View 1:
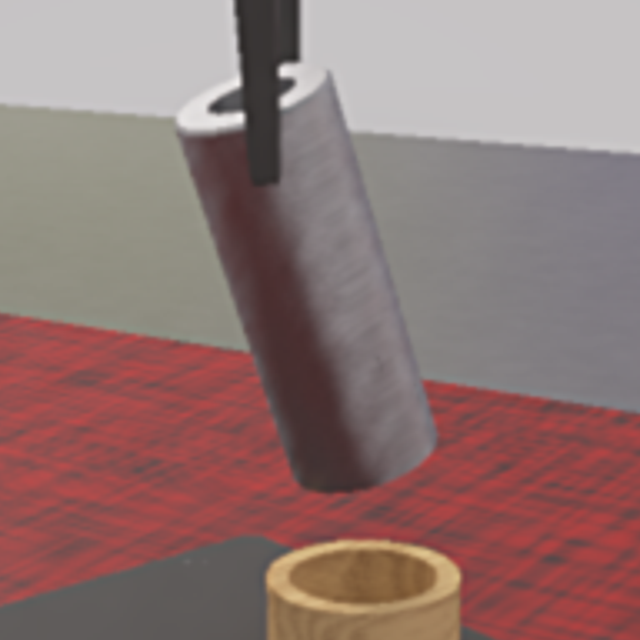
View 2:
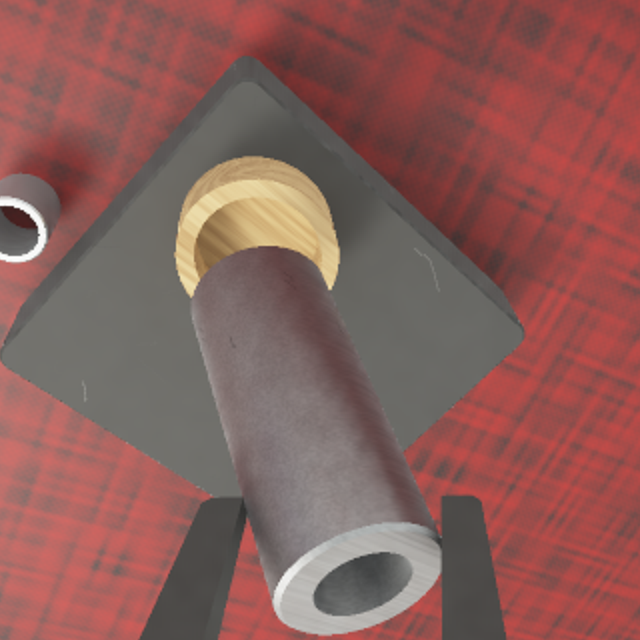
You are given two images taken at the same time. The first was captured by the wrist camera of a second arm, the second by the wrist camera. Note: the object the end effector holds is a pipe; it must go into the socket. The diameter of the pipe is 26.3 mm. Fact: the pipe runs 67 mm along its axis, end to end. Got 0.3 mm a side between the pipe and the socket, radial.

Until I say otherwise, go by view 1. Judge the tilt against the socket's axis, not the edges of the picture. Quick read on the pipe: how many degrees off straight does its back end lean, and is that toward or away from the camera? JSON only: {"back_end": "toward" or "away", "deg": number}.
{"back_end": "toward", "deg": 10}

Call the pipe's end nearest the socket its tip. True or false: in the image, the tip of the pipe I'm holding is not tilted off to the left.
True

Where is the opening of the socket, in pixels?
(363, 575)

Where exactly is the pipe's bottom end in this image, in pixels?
(364, 453)

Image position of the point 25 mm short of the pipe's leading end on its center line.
(324, 327)

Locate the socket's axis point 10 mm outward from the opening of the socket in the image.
(363, 523)

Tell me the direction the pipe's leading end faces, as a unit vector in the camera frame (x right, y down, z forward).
[0.30, 0.83, 0.46]

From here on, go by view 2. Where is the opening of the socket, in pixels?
(258, 258)

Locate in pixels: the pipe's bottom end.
(260, 302)

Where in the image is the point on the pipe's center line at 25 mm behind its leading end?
(292, 390)

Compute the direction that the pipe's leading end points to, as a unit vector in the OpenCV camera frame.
[-0.35, -0.69, 0.64]

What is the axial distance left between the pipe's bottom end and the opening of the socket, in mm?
23.0

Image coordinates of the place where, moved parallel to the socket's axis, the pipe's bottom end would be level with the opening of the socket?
(258, 257)

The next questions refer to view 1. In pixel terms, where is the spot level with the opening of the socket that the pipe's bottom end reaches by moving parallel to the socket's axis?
(364, 575)
